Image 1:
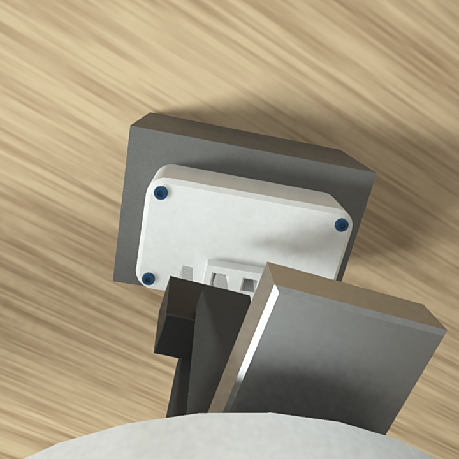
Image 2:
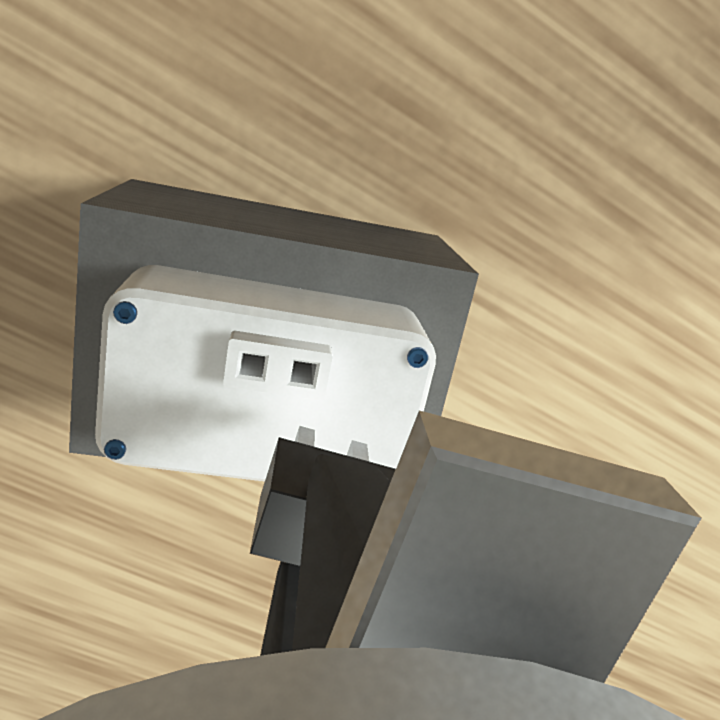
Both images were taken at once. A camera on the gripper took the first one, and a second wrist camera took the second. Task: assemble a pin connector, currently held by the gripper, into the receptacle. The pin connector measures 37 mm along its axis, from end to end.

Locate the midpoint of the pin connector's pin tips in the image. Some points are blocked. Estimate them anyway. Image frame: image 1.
[203, 275]
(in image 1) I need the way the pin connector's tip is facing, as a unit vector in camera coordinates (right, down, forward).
[-0.08, -0.39, 0.92]
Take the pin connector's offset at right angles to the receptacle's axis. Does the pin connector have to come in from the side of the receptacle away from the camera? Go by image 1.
No
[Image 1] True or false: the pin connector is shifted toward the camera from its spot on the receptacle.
True
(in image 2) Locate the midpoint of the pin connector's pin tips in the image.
[331, 441]
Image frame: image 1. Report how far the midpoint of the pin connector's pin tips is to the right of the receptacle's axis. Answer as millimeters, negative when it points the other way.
-11.3
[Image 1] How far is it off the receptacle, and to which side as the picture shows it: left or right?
11.3 mm to the left
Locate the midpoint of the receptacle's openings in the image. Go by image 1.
[234, 283]
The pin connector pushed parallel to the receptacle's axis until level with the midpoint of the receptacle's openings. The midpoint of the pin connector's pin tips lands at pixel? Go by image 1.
[204, 257]
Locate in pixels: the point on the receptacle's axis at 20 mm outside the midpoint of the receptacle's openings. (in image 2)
[275, 407]
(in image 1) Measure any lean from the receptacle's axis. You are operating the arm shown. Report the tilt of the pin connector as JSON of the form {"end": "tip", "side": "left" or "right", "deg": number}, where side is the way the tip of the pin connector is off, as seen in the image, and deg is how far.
{"end": "tip", "side": "left", "deg": 3}
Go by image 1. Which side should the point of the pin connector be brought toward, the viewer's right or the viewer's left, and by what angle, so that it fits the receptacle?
The viewer's right, 3°
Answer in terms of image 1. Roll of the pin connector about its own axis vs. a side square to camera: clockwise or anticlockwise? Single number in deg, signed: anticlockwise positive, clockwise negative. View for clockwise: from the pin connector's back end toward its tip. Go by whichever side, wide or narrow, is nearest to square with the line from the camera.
-19
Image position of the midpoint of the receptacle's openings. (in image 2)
[277, 370]
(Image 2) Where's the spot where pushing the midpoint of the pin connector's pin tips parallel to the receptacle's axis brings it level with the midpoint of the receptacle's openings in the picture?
[328, 412]
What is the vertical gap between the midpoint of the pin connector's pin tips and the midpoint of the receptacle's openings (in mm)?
14.6 mm
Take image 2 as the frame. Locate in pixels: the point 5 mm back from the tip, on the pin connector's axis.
[331, 452]
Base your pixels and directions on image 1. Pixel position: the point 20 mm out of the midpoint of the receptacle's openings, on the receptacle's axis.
[237, 311]
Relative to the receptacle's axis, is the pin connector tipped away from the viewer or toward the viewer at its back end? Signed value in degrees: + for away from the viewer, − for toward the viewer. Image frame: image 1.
2
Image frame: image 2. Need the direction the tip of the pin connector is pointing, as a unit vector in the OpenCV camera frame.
[-0.04, -0.33, 0.94]
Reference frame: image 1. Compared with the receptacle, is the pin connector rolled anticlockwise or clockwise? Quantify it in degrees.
clockwise, 7°
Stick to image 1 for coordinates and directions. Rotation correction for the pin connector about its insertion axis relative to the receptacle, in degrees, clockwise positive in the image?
-7
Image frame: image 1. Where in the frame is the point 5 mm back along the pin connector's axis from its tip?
[203, 282]
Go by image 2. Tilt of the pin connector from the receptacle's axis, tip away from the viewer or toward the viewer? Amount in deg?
away, 2°
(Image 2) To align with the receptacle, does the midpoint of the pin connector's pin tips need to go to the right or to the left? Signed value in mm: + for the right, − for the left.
-11.5
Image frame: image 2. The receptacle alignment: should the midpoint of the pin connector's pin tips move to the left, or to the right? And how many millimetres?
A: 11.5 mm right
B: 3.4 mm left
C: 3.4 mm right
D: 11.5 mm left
D
